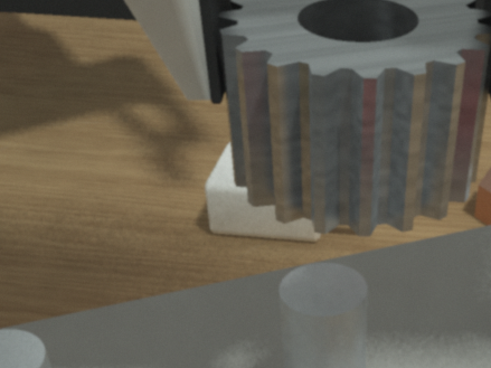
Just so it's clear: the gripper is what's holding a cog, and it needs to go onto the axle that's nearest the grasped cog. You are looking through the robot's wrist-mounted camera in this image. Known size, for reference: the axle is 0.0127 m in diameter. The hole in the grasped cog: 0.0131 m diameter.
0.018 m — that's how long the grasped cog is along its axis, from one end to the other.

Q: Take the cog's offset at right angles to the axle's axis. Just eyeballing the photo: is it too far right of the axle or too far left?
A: It's too far right.
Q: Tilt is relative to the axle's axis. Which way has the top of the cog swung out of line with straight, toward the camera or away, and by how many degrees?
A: Toward the camera, 1.8°
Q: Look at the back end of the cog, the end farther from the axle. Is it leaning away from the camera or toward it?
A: Toward it
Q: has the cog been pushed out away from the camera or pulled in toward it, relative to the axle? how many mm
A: pulled in toward the camera, 3 mm
